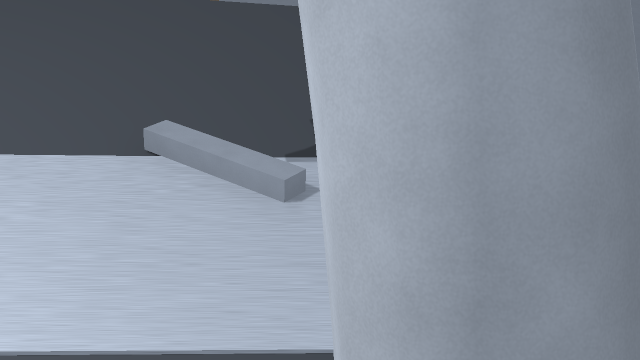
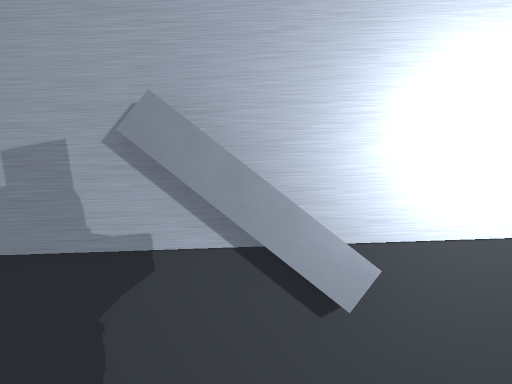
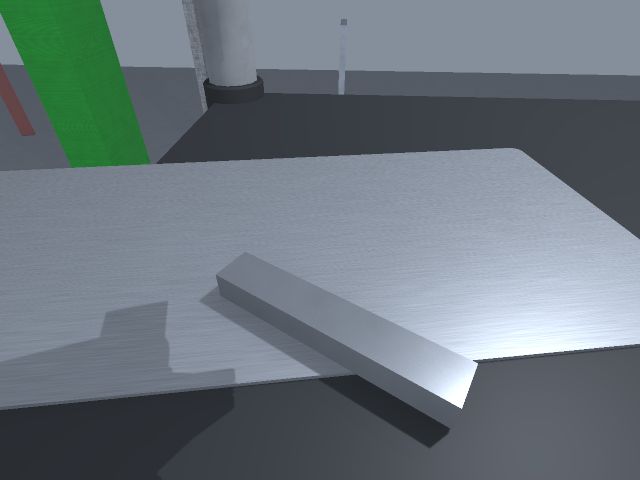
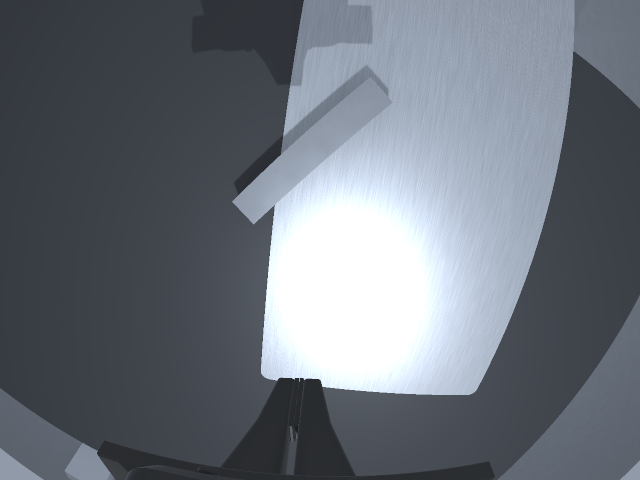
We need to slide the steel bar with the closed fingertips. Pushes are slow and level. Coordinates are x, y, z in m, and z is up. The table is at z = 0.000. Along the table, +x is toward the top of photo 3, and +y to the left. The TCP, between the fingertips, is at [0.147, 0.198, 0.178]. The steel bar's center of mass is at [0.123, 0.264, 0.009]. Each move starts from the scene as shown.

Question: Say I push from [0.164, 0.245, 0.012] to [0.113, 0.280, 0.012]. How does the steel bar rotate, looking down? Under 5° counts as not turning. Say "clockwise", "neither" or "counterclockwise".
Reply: counterclockwise

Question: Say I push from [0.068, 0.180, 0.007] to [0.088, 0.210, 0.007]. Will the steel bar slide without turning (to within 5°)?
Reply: Yes.

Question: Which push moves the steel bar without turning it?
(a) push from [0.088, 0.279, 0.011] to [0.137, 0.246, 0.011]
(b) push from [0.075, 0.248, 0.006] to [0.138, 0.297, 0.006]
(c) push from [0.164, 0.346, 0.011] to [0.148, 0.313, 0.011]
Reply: (c)

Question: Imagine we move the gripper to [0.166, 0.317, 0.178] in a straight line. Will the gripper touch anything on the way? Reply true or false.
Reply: false

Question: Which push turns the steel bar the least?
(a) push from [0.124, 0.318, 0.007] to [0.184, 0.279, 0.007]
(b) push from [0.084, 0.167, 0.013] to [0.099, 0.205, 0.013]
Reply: (b)

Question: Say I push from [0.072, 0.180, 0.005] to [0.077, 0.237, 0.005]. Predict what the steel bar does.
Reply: It slides, and turns clockwise by about 15° (seen from above).

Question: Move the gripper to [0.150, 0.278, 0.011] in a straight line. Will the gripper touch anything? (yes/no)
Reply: yes

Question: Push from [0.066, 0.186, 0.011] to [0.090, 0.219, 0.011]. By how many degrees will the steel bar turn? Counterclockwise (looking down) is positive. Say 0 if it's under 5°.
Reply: 0

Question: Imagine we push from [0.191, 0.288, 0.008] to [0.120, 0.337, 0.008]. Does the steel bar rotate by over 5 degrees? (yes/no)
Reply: yes

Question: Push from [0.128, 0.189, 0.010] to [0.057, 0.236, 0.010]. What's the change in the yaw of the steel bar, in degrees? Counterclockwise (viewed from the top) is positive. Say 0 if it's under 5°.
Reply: -34

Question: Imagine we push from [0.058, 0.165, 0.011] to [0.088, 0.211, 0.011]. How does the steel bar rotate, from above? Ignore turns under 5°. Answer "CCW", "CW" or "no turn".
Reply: no turn

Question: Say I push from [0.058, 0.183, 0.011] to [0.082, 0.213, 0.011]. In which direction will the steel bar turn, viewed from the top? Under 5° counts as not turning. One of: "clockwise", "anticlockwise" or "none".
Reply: none

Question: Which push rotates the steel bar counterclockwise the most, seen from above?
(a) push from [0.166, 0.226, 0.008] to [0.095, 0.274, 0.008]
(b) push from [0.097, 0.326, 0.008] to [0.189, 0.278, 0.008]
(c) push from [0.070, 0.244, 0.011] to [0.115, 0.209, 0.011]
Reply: (c)

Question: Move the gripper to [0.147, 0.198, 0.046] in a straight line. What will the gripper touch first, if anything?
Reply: Nothing

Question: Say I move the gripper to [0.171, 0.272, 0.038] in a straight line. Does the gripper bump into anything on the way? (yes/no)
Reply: no
